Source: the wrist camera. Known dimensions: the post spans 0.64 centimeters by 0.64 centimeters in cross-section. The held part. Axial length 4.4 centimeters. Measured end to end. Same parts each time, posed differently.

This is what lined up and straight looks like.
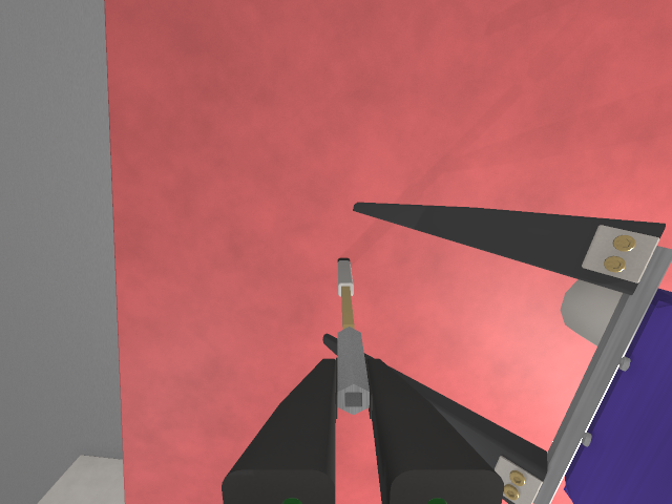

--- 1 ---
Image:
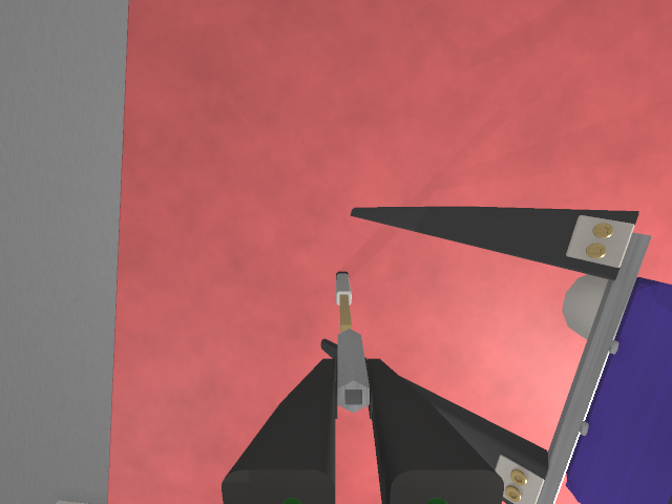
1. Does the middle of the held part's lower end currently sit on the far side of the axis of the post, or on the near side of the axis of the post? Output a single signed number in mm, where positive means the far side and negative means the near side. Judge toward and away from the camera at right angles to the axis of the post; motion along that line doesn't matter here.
1.2
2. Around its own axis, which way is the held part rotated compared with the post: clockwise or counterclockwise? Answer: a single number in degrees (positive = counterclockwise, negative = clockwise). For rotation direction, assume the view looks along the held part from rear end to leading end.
0.3
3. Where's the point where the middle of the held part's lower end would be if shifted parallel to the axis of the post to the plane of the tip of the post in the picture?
(348, 332)

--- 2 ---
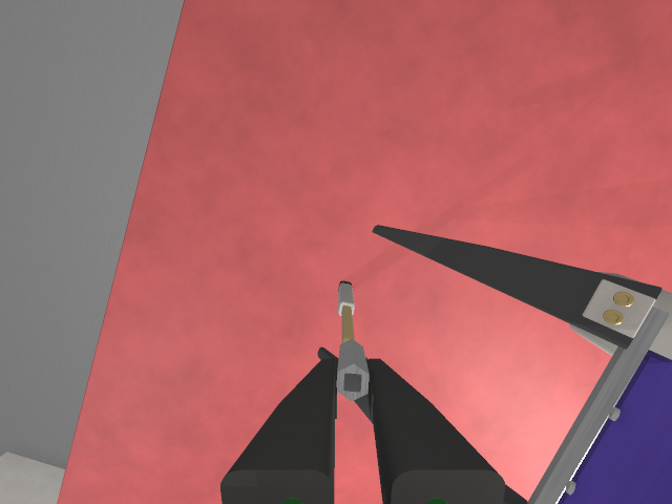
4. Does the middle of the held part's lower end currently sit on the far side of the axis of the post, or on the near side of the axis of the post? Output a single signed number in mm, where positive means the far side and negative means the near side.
-0.3
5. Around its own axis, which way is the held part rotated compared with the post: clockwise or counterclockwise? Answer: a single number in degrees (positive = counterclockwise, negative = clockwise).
6.9
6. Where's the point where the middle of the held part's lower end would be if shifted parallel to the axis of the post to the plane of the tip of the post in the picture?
(350, 343)

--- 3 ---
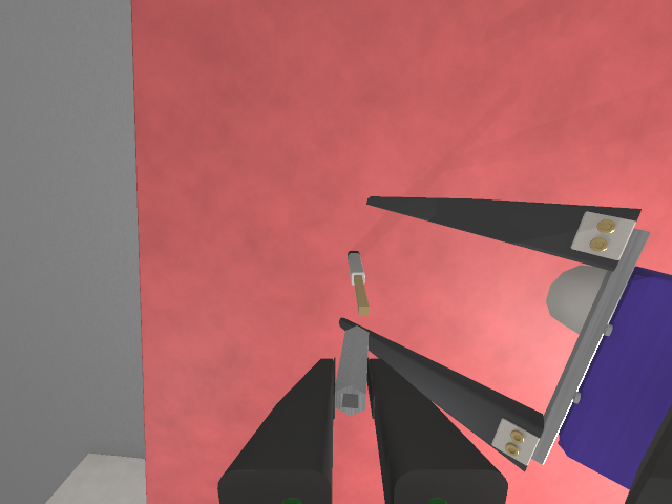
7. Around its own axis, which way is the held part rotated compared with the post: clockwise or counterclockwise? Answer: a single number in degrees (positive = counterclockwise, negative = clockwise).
-0.6
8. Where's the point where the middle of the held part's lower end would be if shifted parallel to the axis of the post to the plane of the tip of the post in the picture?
(353, 312)
